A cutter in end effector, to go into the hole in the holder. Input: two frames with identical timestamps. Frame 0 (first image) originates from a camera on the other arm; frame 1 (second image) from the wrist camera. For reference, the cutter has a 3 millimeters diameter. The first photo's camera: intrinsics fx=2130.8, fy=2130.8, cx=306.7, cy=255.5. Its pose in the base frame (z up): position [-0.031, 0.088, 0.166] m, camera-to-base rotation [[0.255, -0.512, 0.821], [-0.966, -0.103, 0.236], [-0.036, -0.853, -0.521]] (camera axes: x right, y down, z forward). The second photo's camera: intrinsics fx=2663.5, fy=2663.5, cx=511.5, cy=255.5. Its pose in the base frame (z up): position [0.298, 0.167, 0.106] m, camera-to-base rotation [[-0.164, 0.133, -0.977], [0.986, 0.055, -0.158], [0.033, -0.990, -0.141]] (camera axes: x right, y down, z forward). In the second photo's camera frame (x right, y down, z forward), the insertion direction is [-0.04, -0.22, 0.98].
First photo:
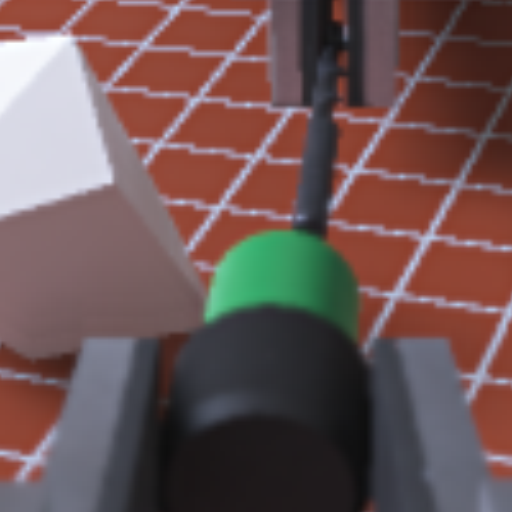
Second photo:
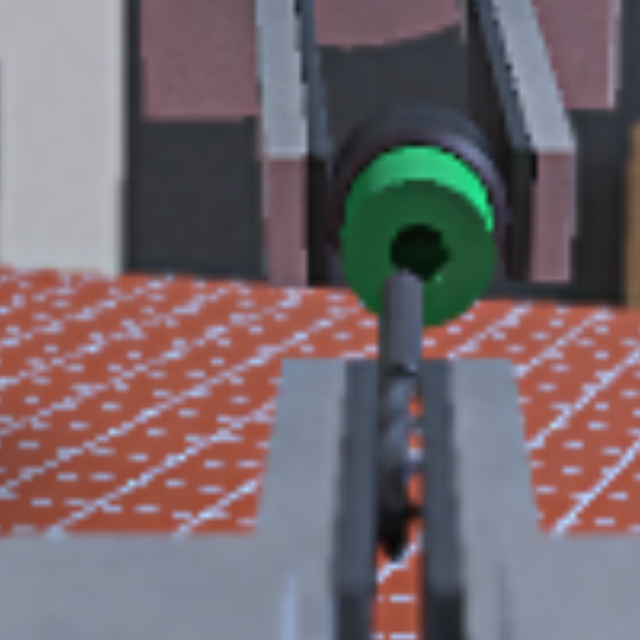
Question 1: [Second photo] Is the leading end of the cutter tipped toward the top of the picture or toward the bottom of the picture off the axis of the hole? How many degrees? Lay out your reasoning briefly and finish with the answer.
Leading end at [402, 291]
30 mm back along its center line: [398, 422]
If it were straight, that would be at [402, 406]
The difference has a component of 16.4 px toward the bottom of the picture
At about 15.98 px/mm, that's 16.4 / 15.98 = 1.0 mm
Its back end leans asin(1.0 / 30) = 2° that way, so its leading end points toward the top of the picture
Final answer: Up, 2 degrees
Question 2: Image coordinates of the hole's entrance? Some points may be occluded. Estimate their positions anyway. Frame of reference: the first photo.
[285, 297]
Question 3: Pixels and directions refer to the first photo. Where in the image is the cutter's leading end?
[309, 231]
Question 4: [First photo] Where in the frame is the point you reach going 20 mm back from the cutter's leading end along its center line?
[322, 140]
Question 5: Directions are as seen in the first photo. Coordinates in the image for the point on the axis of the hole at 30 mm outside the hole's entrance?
[305, 140]
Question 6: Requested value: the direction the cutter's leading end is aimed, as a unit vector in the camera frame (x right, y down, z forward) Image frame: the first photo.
[-0.06, 0.42, -0.90]
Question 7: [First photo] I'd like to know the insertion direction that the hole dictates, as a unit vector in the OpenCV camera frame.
[-0.05, 0.45, -0.89]
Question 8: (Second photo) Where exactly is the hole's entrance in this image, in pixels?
[418, 254]
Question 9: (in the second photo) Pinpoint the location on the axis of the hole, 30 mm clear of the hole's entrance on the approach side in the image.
[421, 355]
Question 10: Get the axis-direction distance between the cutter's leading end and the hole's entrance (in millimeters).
11.7 mm
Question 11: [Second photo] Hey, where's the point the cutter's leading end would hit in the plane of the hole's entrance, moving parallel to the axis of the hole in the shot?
[402, 255]
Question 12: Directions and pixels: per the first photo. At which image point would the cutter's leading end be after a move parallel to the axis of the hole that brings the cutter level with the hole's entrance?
[301, 298]
